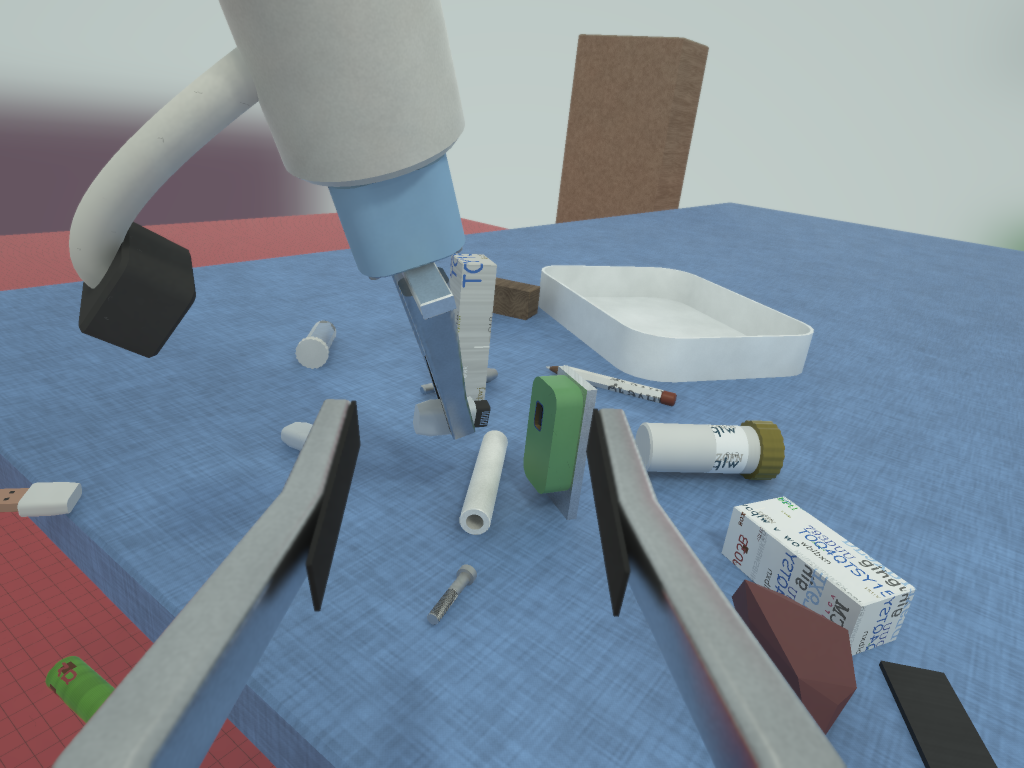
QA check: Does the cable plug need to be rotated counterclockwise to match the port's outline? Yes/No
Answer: Yes
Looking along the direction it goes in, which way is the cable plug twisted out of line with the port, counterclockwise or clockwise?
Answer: It's twisted 13° clockwise out of line.
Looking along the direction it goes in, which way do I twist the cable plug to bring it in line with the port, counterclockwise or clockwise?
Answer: Twist it 13° counterclockwise.
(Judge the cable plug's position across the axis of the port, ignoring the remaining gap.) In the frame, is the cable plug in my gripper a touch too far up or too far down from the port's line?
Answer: up
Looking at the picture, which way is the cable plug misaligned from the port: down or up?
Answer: Up
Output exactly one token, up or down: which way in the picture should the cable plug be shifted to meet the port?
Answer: down
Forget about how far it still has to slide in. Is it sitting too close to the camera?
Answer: No
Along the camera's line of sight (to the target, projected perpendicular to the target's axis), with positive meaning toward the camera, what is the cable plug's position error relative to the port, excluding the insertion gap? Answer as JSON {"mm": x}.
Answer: {"mm": -5.9}
